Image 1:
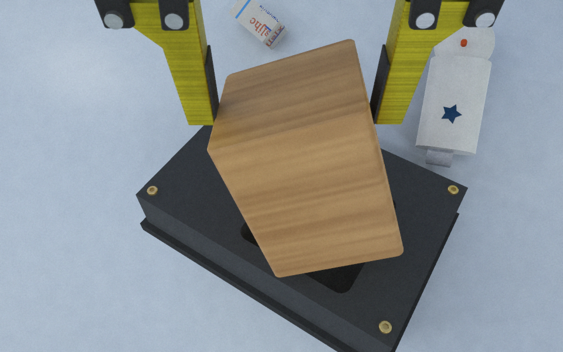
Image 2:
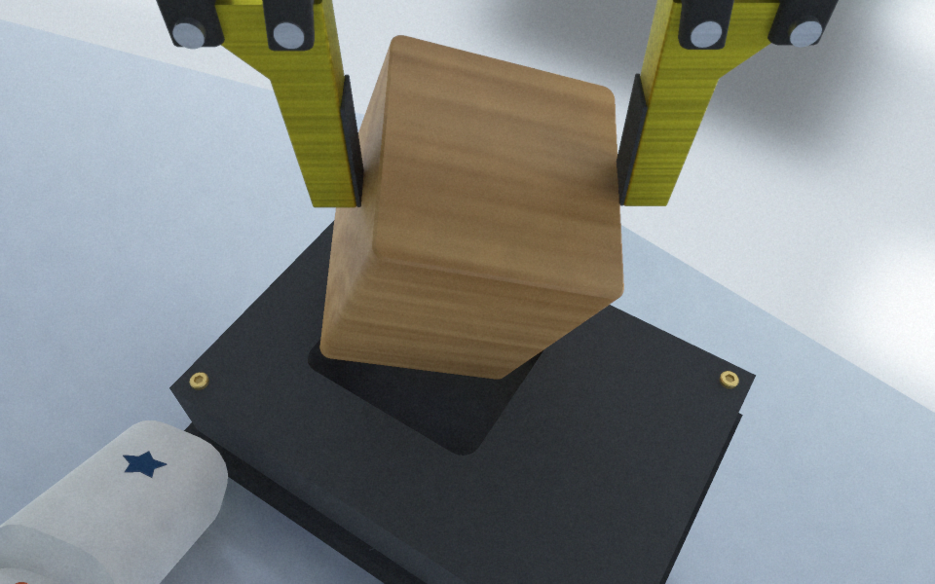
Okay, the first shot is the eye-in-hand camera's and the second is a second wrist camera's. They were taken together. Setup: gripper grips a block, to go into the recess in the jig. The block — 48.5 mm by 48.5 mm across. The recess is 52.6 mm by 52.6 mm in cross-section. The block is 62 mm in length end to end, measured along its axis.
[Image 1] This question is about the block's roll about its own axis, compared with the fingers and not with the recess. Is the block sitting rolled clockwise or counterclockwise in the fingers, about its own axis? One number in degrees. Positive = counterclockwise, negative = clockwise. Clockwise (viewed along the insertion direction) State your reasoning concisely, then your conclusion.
Across its leading end, its midline runs from (278,231) to (392,207)
Square in the fingers, that would run from (278,233) to (392,206)
So it's rolled about 2° clockwise
So: -2
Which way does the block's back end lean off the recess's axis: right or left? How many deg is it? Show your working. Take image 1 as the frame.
Leading end at (333,220)
50 mm back along its center line: (297,120)
If it were straight, that would be at (348,138)
The difference has a component of 55.2 px left
At about 3.08 px/mm, that's 55.2 / 3.08 = 17.9 mm
Its back end leans asin(17.9 / 50) = 21° that way, so its leading end points right
So: Left, 21°
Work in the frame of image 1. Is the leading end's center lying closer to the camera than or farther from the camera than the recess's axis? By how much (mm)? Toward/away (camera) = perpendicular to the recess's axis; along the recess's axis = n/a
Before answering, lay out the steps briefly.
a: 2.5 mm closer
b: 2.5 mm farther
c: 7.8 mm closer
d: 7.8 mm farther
Image 1: leading end at (333,220), recess at (319,217)
Image 2: leading end at (420,280), recess at (438,335)
Let g be the gap along the axis, d the offset away from image 1's camera, and s the offset to the right in image 1
s ≈ 6.0 mm
In image 1 it looks -0.1 mm out along the axis: 0.52 g + 0.86 d - 0.02 s = -0.1
In image 2 it looks 14.7 mm out along the axis: 0.54 g - 0.81 d + 0.22 s = 14.7
Solving: g = 13.0 mm, d = -7.8 mm
So: c
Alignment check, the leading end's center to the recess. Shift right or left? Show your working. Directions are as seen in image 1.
Leading end at (333,220), recess at (319,217)
Gap along the axis ≈ 13.0 mm
Pushed straight in, it lands at (331,235)
Its miss has a component of 13.9 px right
Scale that way ≈ 2.33 px/mm
Offset = 13.9 / 2.33 = 6.0 mm
So: Left
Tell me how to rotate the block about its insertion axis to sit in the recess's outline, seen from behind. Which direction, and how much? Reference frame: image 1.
Clockwise, 33 degrees
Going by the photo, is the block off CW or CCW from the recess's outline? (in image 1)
It's off 33° CCW.
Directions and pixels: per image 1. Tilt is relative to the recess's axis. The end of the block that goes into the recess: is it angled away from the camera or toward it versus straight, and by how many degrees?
Toward the camera, 11°
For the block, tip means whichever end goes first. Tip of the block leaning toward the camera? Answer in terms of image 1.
Yes
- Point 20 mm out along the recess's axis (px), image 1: (323,192)
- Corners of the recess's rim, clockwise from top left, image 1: (299,153), (399,201), (345,297), (235,234)
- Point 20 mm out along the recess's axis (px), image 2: (435,292)
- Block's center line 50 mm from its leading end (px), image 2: (485,192)
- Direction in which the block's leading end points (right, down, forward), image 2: [-0.32, 0.35, 0.88]
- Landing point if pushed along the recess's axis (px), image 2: (423,309)
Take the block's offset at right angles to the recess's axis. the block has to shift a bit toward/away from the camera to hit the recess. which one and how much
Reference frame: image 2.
toward, 9.2 mm
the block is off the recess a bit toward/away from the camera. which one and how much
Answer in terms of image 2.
away, 9.2 mm
